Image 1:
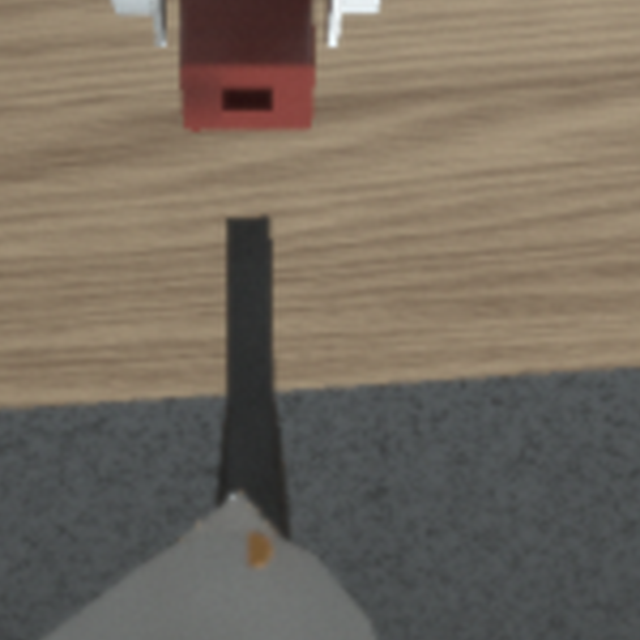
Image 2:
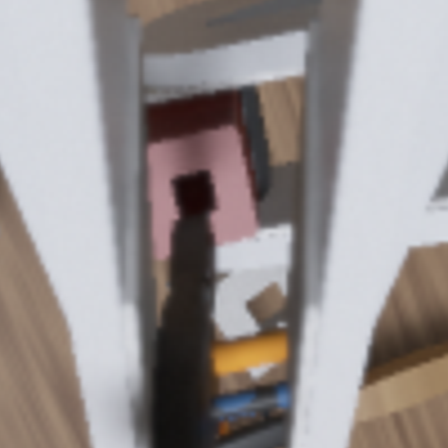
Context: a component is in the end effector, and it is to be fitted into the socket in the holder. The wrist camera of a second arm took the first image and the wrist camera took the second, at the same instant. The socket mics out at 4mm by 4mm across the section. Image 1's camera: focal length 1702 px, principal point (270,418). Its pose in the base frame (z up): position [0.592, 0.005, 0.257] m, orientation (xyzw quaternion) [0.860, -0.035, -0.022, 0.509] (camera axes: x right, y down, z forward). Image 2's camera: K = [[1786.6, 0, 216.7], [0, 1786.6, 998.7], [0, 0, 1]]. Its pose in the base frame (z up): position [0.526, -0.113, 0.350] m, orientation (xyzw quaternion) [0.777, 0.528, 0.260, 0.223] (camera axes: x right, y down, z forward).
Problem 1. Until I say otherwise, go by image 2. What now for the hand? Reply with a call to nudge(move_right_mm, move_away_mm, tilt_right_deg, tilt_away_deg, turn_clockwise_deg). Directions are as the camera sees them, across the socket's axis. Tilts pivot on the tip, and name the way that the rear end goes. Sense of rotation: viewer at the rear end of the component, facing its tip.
nudge(-0.2, 0.1, 0, 0, 0)

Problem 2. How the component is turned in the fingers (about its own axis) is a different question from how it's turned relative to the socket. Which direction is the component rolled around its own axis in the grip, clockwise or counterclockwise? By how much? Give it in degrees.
Can't tell exactly from this view: probably between 8° counterclockwise and 37° counterclockwise. A closer look or another angle would help.
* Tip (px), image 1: (248,225)
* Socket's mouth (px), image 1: (247,99)
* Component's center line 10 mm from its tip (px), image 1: (250,347)
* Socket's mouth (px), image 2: (194,194)
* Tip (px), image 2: (194,235)
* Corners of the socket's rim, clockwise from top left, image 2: (169,177), (210,168), (219,211), (179,220)
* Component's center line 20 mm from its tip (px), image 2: (189,322)
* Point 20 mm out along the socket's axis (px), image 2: (190,272)
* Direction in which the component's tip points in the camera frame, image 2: [0.01, -0.68, 0.74]
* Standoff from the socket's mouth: 1.11 cm
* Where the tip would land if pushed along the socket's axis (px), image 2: (196,193)
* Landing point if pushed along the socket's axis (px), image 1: (247,98)
